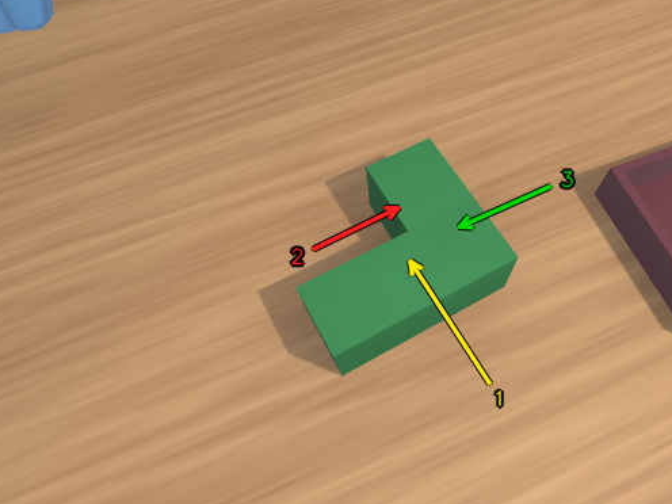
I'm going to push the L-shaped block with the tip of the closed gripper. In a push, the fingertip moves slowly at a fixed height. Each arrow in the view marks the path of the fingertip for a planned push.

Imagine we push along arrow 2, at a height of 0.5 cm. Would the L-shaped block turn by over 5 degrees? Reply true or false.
true
